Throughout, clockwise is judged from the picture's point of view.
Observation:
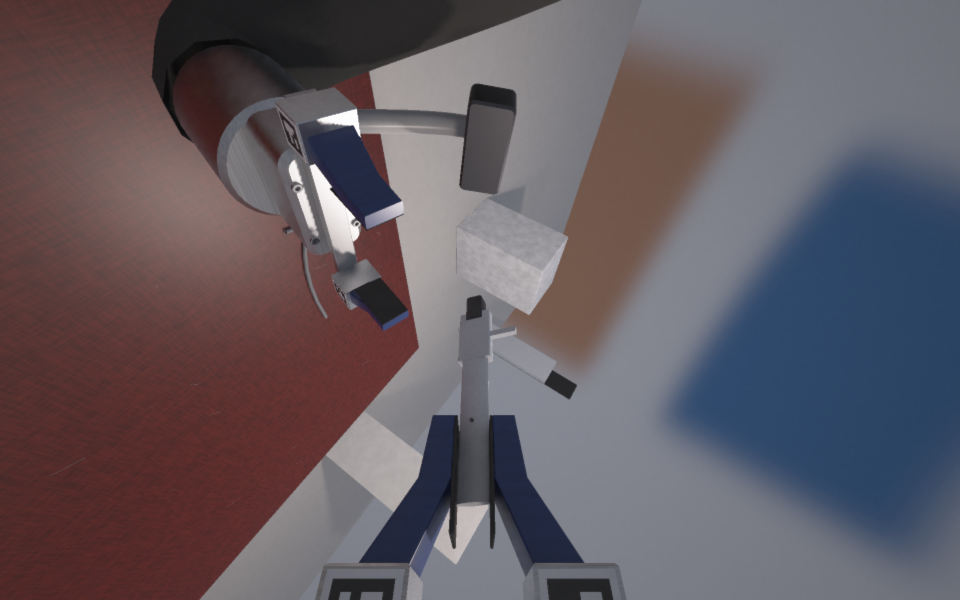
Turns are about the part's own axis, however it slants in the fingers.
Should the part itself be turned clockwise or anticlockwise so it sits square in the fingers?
Clockwise
